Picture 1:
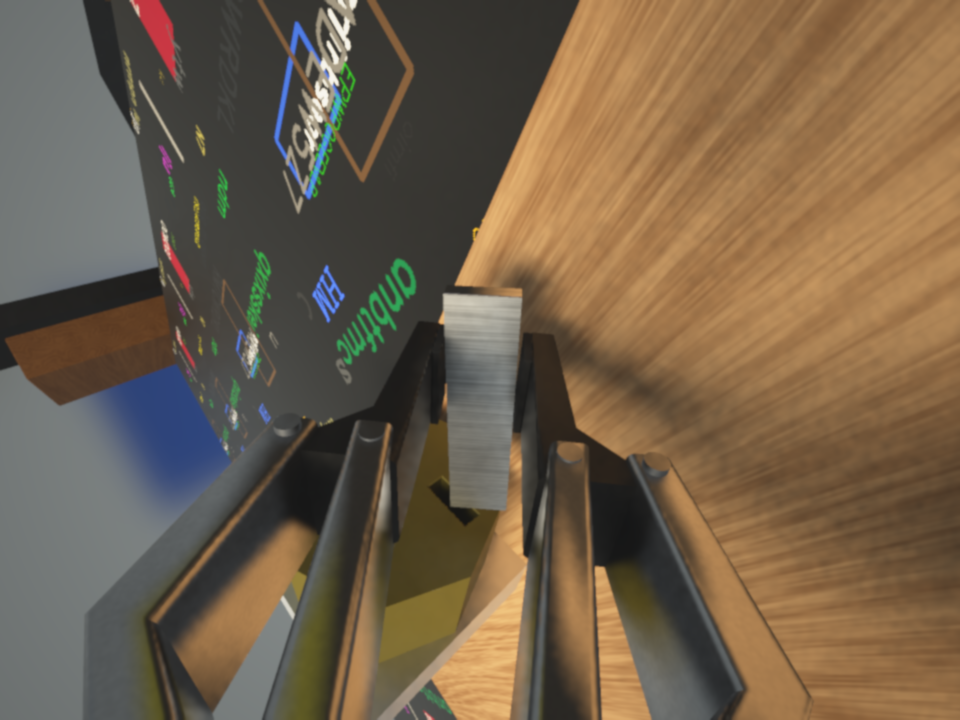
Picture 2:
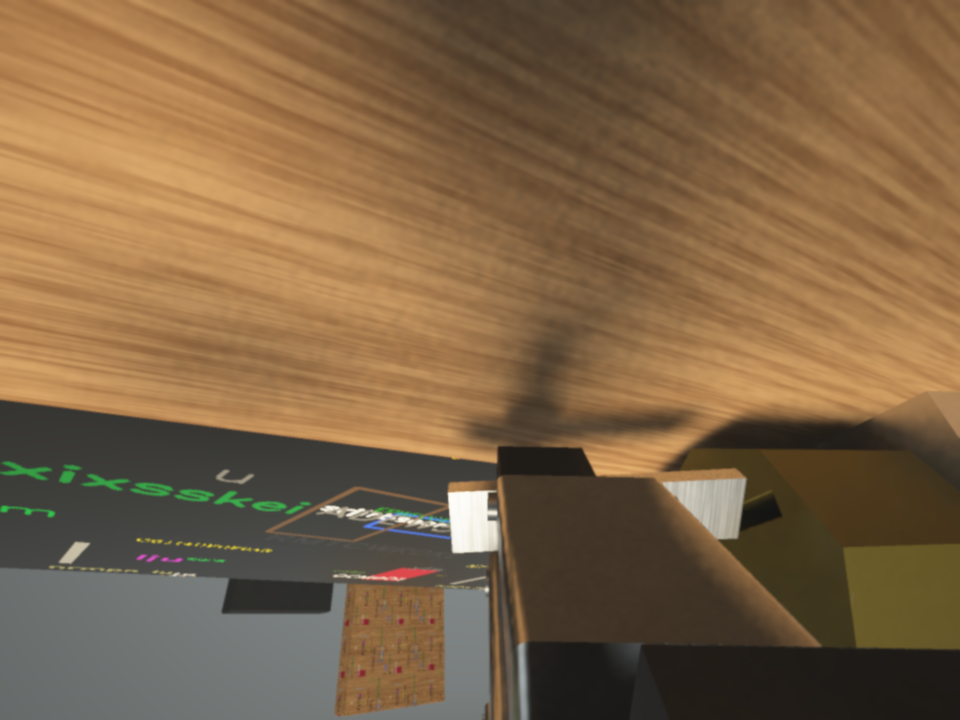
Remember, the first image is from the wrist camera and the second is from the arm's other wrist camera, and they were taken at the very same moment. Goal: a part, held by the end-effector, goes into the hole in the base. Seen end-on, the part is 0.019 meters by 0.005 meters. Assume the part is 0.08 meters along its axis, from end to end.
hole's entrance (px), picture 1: (453, 499)
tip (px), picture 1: (478, 502)
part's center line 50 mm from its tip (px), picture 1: (481, 388)
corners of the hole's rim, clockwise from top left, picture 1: (428, 486), (441, 476), (478, 514), (465, 525)
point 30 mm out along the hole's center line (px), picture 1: (461, 451)
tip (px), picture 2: (737, 503)
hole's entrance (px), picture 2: (751, 513)
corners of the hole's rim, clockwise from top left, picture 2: (727, 510), (771, 491), (781, 516), (734, 532)
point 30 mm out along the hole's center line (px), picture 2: (661, 514)
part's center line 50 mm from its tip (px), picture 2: (558, 512)
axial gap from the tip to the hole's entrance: 13 mm
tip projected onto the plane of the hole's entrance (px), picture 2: (779, 502)
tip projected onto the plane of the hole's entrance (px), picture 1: (474, 522)
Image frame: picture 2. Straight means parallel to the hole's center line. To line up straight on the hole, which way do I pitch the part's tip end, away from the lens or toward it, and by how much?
Away from the lens, 10°
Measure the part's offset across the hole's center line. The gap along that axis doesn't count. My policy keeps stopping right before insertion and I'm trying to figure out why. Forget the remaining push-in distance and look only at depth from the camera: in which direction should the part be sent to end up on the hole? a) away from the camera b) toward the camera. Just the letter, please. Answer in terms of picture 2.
a
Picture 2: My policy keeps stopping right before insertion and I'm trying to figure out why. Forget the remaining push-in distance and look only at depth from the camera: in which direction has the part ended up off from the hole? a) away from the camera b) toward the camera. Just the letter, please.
b
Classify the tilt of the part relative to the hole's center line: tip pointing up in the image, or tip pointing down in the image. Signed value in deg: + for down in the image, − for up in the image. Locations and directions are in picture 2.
-2
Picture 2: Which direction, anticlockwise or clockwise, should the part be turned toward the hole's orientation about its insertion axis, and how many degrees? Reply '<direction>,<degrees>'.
clockwise,40
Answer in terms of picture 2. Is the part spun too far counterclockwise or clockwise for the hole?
Counterclockwise
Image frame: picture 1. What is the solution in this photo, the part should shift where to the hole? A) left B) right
A
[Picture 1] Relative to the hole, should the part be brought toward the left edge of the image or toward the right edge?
It should be brought toward the left edge.
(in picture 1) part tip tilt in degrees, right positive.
8
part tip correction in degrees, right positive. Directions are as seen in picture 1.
-8
